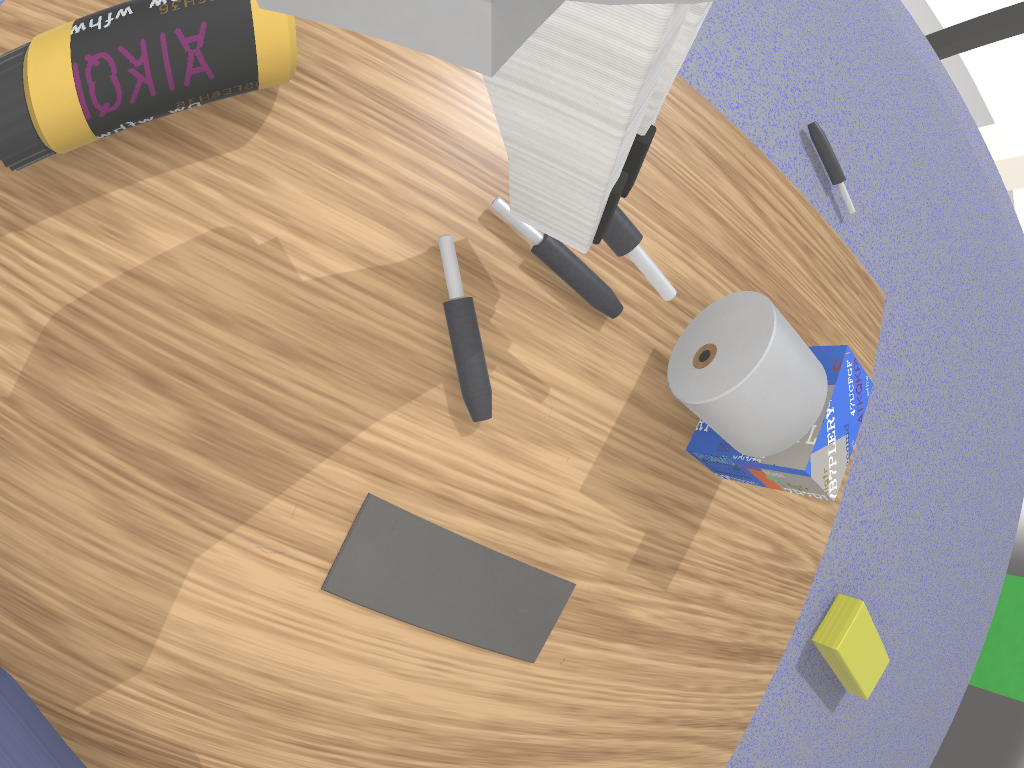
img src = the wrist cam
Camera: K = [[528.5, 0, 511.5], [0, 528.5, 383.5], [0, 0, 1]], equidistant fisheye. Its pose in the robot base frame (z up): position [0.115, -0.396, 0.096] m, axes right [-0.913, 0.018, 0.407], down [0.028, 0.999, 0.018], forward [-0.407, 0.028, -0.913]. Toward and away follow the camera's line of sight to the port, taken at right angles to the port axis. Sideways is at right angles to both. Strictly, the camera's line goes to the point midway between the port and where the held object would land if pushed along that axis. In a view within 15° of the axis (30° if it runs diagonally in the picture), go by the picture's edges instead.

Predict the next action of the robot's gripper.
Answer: Tilt the held connector's tail end 7° toward the bottom of the picture, pivoting on its tip. Shift the held connector 0.54 cm toward the bottom of the picture and 0.74 cm away from the viewer. Then guide it straight in.
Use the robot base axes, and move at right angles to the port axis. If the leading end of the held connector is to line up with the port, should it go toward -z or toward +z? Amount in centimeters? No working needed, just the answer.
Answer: -z, 0.91 cm
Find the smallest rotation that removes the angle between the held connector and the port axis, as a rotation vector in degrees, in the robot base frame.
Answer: [1, 2, 7]
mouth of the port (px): (704, 356)
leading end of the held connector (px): (671, 297)
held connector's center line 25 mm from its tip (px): (611, 224)
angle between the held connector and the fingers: 62°
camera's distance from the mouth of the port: 15.7 cm
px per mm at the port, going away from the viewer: 2.0
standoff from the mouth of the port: 2.52 cm
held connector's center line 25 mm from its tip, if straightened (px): (603, 234)
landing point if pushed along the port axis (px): (728, 353)
